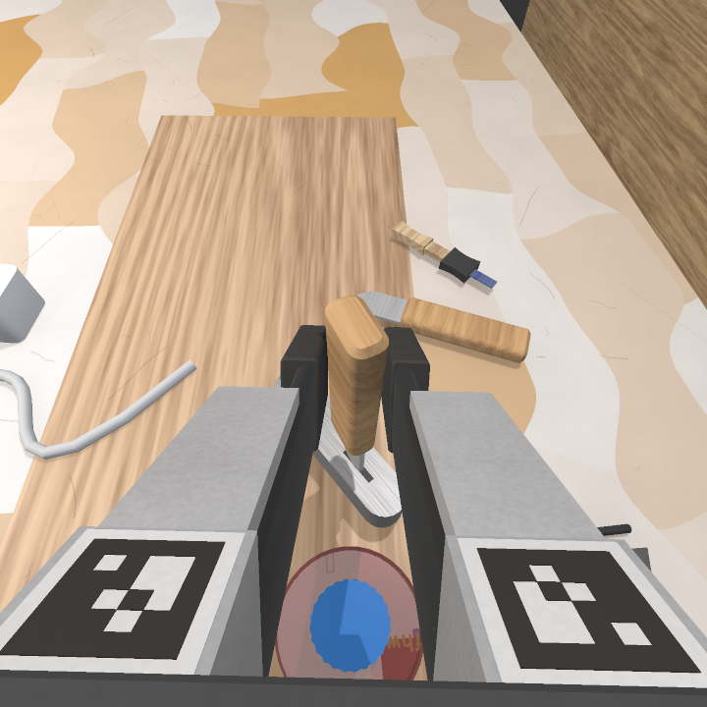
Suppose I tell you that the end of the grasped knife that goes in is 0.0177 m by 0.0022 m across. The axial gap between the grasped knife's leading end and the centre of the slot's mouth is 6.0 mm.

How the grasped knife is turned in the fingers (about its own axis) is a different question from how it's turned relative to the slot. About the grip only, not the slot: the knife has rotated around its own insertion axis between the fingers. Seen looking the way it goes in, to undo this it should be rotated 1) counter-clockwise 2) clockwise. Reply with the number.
2

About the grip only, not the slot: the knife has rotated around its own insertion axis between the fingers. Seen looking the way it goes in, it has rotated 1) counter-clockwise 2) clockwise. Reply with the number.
1
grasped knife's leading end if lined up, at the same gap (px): (358, 460)
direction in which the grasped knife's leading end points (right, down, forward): [-0.02, 0.54, 0.84]
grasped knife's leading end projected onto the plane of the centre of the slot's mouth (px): (351, 463)

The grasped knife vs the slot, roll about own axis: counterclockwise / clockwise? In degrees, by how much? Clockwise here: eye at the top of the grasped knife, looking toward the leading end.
clockwise, 12°

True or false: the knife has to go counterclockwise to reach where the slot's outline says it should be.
True.
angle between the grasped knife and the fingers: 48°
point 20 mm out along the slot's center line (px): (359, 449)
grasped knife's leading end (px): (351, 459)
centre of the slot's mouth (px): (358, 465)
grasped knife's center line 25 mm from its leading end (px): (352, 437)
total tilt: 0°
